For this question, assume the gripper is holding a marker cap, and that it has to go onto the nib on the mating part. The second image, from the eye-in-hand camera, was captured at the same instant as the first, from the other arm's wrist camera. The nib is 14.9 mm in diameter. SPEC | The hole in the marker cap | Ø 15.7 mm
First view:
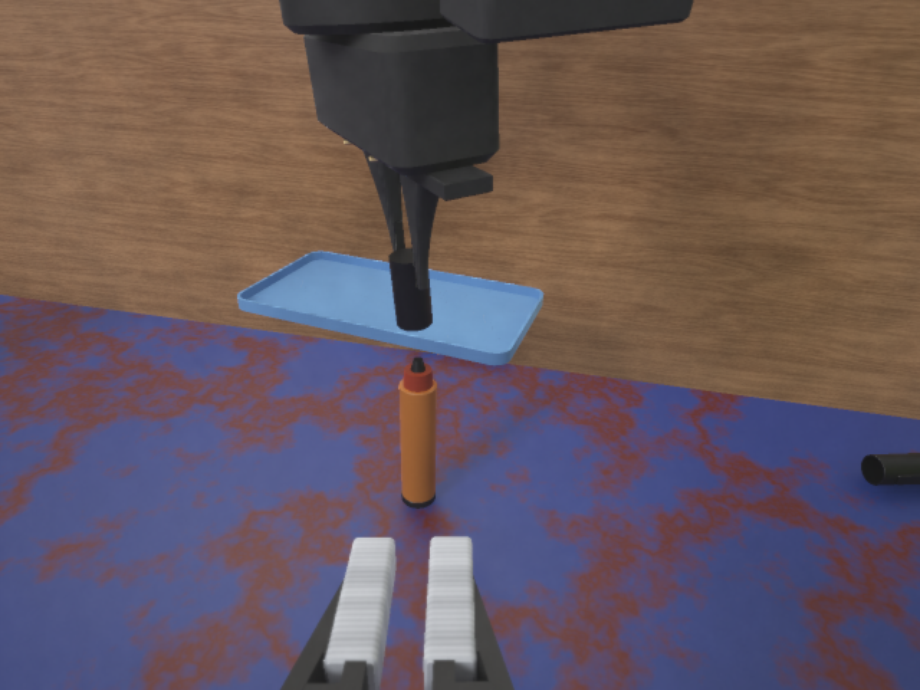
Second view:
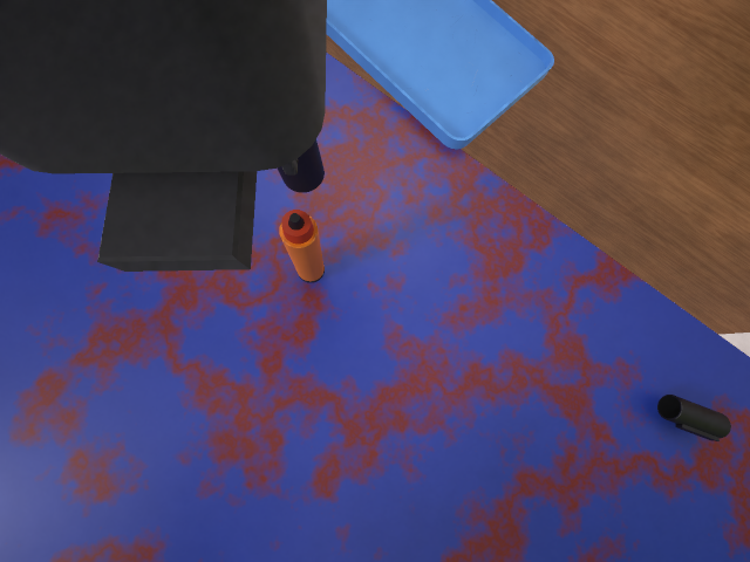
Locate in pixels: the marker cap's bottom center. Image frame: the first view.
[414, 322]

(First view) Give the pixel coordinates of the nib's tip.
[418, 359]

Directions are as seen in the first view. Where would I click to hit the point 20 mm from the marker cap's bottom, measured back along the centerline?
[411, 286]

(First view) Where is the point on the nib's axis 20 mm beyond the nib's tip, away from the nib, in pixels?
[417, 322]

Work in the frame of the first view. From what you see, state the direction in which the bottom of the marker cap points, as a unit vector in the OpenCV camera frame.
[0.05, 0.84, 0.53]

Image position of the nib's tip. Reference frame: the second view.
[294, 217]

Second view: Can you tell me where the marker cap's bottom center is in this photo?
[303, 173]

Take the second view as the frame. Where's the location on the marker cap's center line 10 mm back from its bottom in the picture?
[298, 160]

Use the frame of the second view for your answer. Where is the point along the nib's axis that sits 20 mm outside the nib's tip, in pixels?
[288, 196]

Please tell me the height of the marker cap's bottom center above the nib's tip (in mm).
12

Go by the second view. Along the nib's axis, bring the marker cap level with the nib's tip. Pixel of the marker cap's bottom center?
[306, 187]

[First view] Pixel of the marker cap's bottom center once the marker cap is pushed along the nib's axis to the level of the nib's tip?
[415, 343]

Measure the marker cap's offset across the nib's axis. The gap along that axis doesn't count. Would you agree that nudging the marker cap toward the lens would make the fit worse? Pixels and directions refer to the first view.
No

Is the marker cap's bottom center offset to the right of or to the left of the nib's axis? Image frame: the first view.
left

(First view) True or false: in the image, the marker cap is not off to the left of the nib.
False

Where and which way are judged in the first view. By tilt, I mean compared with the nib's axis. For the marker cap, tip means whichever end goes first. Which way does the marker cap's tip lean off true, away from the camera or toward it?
Away

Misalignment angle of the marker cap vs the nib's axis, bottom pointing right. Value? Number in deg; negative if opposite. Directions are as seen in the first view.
5

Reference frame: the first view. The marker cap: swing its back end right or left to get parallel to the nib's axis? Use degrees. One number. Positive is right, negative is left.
5

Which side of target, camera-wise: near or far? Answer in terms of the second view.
Far.

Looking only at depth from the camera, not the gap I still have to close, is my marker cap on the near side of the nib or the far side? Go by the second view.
It's on the far side.
